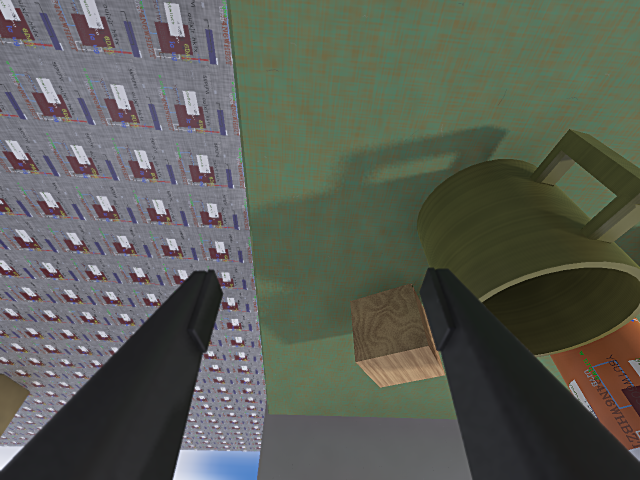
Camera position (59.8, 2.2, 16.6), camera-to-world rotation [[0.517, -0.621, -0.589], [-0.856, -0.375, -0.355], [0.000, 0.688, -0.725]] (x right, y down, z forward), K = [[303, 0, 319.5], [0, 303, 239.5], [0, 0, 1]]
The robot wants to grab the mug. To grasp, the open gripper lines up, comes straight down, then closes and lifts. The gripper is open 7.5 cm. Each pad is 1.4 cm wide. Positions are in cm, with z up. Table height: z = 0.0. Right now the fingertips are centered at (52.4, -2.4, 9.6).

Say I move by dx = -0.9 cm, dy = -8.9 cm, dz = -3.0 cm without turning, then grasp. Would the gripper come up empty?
No.

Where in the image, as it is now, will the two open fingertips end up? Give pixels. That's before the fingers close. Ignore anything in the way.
(380, 299) and (514, 298)

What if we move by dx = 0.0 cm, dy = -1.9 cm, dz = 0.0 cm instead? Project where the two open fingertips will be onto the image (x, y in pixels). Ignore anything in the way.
(267, 297) and (459, 296)

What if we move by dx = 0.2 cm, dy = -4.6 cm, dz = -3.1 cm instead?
(327, 260) and (480, 258)

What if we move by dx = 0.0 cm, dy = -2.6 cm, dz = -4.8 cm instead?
(291, 224) and (437, 222)
